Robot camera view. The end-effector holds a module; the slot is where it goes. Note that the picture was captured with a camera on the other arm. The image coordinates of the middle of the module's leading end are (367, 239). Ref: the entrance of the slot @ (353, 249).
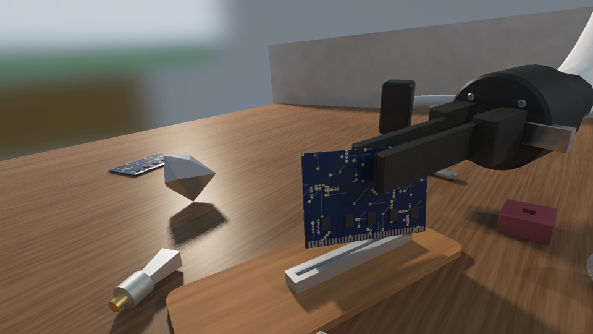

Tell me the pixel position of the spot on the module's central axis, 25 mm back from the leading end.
(367, 198)
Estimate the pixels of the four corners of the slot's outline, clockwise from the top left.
(296, 272), (398, 227), (402, 229), (298, 274)
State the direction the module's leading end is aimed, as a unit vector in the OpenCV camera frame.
[0.05, 0.98, 0.18]
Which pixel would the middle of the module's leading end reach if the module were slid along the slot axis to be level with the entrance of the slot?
(367, 243)
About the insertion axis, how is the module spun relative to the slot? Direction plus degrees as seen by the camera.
CW 17°
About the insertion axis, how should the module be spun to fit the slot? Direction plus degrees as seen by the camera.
CCW 17°
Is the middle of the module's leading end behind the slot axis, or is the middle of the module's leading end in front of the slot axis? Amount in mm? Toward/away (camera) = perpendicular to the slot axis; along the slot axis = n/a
6.7 mm behind
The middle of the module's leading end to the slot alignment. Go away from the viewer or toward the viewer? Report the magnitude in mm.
6.7 mm toward
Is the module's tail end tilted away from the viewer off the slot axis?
yes
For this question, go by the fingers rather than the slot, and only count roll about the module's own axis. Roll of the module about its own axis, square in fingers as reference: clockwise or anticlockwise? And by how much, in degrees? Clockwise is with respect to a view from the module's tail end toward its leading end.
17° clockwise
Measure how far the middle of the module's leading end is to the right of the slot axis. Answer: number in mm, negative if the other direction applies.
7.7
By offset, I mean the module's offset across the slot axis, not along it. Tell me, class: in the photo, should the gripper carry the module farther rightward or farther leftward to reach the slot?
It should carry it farther leftward.
